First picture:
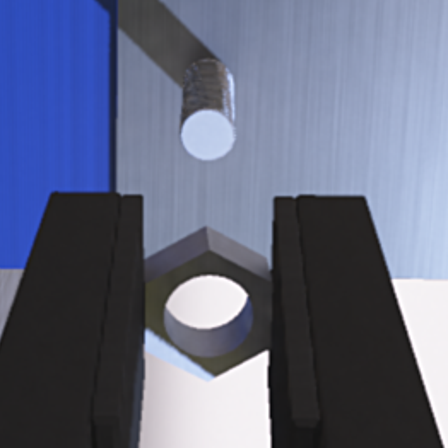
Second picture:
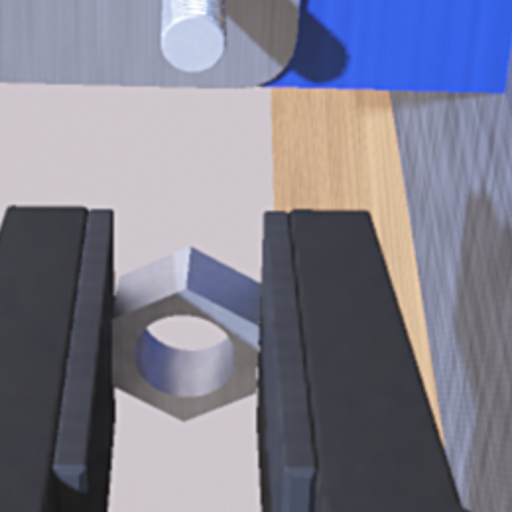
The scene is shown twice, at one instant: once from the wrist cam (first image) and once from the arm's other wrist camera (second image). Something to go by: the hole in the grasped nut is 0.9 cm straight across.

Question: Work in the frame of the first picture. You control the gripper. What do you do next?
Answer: Swing the grasped nut's rear end 3.3° left, pivoting on its leading end. Then push it straight on.
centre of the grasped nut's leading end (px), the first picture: [205, 289]
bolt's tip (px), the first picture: [207, 135]
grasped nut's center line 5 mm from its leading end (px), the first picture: [207, 309]
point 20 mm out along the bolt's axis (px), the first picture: [206, 182]
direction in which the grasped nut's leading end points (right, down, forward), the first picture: [-0.07, -0.32, 0.95]
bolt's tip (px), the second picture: [193, 44]
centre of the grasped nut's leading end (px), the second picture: [189, 311]
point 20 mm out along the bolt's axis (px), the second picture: [192, 128]
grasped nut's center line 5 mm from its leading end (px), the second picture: [186, 344]
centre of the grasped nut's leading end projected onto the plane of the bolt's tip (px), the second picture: [192, 43]
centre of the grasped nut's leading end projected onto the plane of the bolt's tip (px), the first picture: [207, 136]
